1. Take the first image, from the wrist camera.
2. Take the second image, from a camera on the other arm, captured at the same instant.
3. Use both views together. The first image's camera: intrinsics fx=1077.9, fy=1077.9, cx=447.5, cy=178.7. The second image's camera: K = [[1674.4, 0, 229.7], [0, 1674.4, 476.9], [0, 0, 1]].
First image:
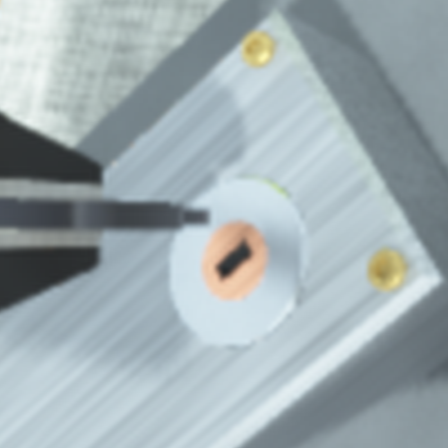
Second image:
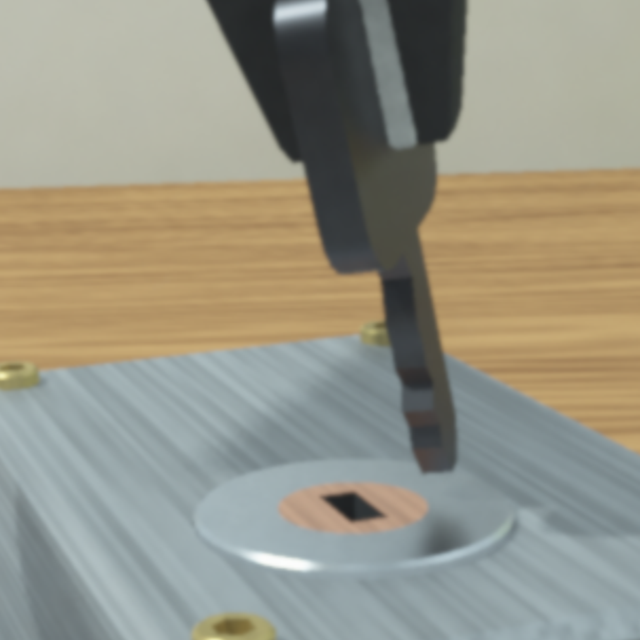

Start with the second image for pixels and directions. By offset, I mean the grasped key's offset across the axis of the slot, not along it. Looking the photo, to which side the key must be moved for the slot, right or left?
Left
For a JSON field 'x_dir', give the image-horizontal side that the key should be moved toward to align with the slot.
left
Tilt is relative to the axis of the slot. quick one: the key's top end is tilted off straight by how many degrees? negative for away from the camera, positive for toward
+7.9°
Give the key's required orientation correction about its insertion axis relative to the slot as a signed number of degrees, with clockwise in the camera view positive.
-38.6°
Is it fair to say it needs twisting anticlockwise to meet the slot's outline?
Yes
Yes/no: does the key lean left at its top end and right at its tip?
yes
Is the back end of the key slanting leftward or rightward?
It slants leftward.
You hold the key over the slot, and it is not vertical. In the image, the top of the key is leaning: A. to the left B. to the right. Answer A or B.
A
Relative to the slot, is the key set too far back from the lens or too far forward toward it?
Too far back from the lens, 3.0 mm.
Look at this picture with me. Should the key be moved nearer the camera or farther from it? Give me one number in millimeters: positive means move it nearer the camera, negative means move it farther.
+3.0 mm
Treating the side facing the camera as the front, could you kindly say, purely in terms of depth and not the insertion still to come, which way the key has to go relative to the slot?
Toward the front
